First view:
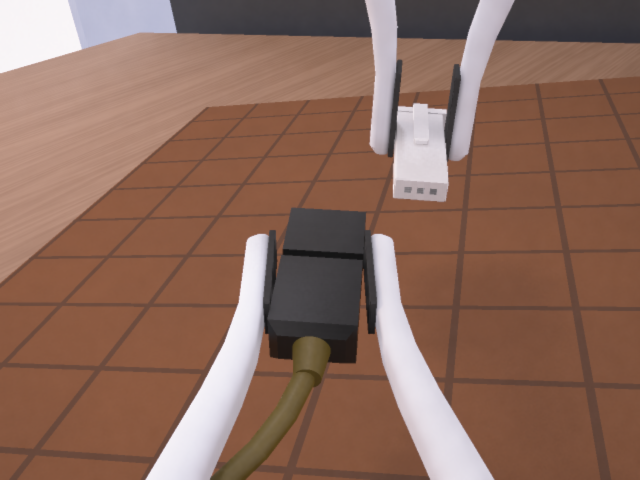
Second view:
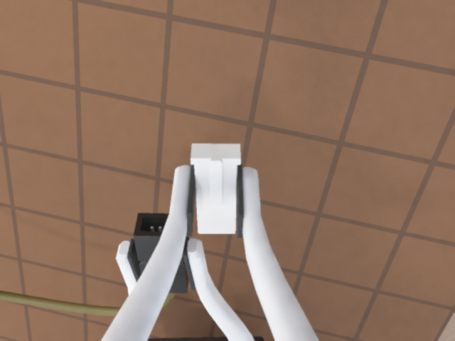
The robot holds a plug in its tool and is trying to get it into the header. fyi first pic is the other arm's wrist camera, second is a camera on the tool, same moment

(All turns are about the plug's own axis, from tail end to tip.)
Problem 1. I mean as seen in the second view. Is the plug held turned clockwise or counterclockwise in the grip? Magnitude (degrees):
0°
